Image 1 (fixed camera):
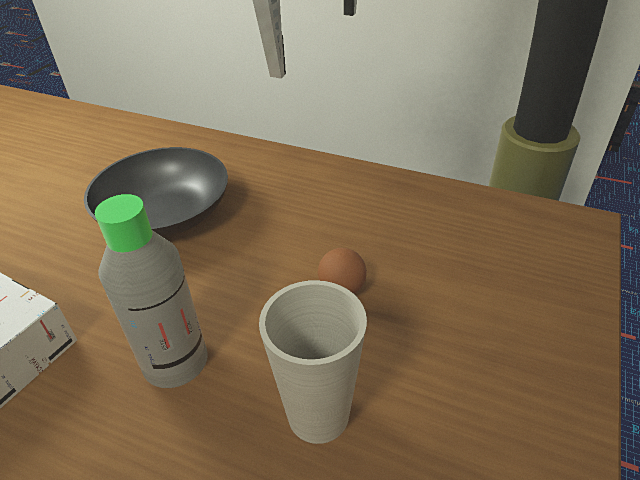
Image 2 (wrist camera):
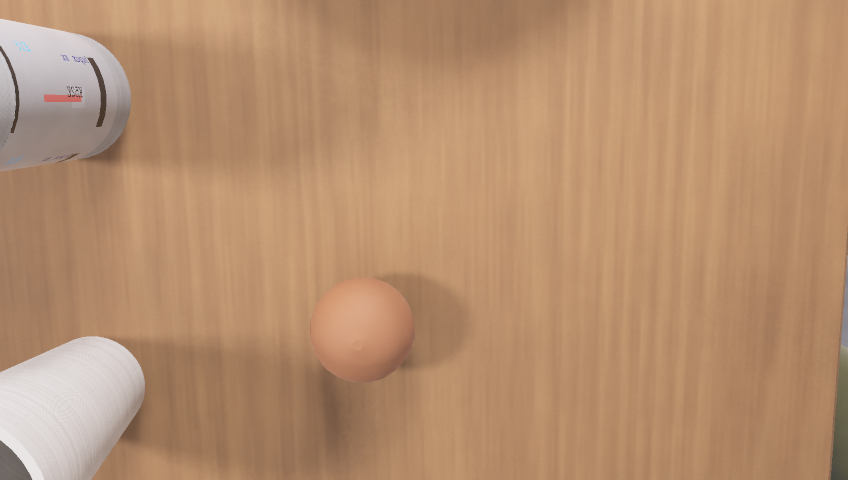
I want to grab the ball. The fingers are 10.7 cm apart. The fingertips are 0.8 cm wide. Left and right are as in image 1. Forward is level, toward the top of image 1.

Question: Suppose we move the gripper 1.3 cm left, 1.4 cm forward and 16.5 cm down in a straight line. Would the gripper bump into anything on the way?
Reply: No
